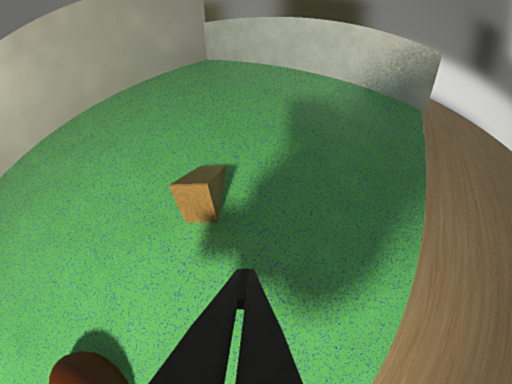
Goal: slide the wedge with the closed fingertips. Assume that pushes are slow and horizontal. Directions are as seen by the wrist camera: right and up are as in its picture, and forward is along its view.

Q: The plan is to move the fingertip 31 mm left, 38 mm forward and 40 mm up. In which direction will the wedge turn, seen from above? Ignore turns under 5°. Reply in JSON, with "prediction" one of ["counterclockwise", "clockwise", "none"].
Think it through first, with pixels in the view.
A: The push goes from [245, 272] to [211, 209].
In the view, it goes mostly up.
The center of mass is at [202, 188]. Projected to the push's height, it's at [204, 194].
The push's line passes through the center of mass.
Pushing up, through the center of mass, slides it with almost no turn.
Answer: {"prediction": "none"}
